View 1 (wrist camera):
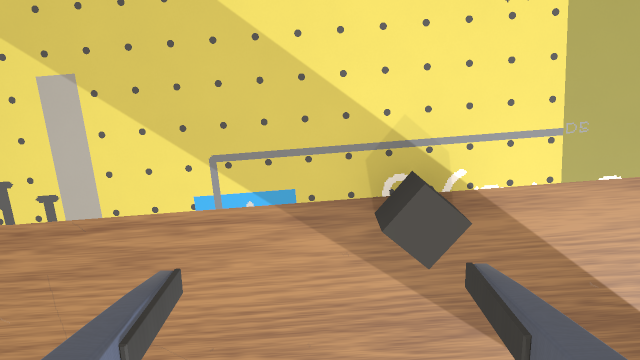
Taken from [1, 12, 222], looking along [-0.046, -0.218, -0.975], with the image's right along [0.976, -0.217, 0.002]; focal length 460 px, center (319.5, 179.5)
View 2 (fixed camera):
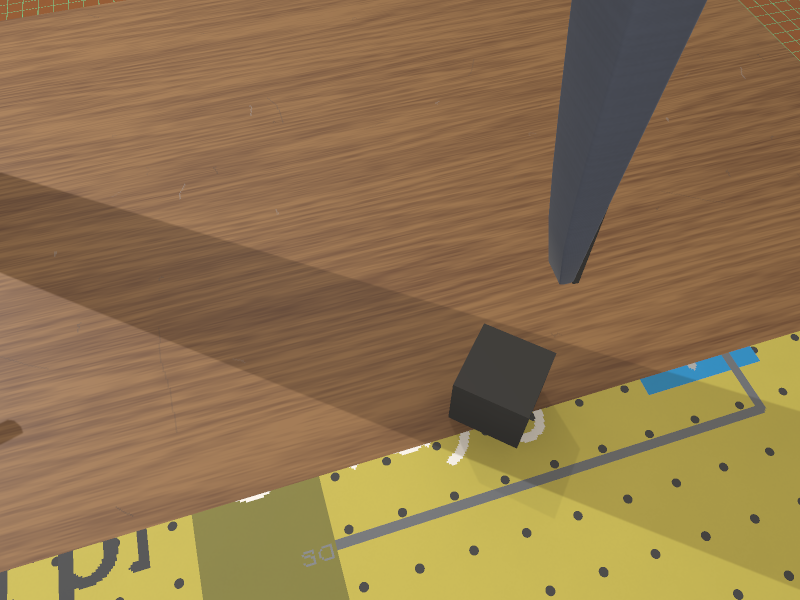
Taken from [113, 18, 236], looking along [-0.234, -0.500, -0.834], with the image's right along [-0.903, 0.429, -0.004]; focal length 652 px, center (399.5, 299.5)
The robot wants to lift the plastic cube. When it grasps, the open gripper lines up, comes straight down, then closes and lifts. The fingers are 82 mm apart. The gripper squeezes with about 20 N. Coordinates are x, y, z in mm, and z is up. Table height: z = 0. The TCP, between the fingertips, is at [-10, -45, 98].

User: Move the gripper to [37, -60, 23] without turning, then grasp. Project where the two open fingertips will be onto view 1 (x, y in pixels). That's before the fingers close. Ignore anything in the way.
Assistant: [340, 218] and [522, 214]

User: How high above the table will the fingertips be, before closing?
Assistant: 23 mm

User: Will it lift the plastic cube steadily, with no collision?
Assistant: Yes

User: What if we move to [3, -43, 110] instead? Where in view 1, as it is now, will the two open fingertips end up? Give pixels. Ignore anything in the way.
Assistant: [215, 284] and [526, 277]

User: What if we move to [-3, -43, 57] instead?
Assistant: [229, 225] and [446, 220]

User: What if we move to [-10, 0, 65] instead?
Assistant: [174, 119] and [415, 114]

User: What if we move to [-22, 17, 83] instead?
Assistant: [98, 76] and [376, 69]

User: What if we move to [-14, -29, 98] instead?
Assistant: [153, 233] and [443, 226]

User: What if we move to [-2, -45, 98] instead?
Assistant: [206, 275] and [489, 269]

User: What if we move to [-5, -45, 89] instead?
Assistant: [205, 264] and [470, 258]

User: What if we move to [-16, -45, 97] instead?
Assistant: [164, 282] and [443, 276]
